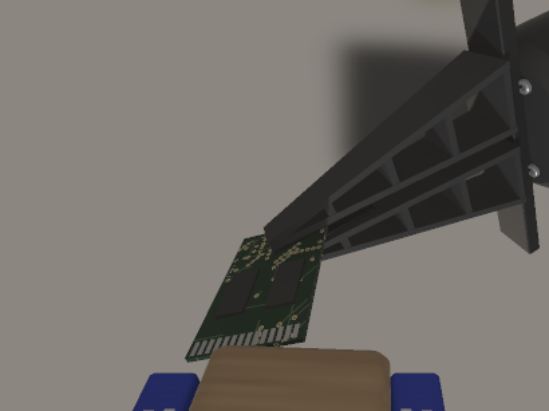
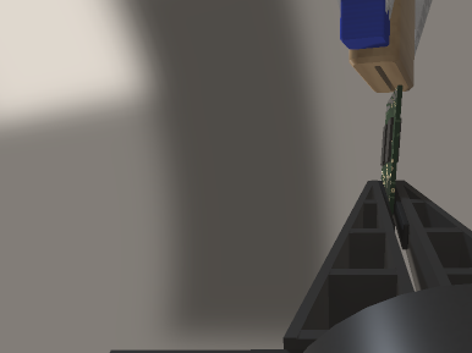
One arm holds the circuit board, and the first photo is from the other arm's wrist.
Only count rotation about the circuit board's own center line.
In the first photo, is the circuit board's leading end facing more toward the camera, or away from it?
toward
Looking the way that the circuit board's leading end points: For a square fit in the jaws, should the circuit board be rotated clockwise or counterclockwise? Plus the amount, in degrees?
0°
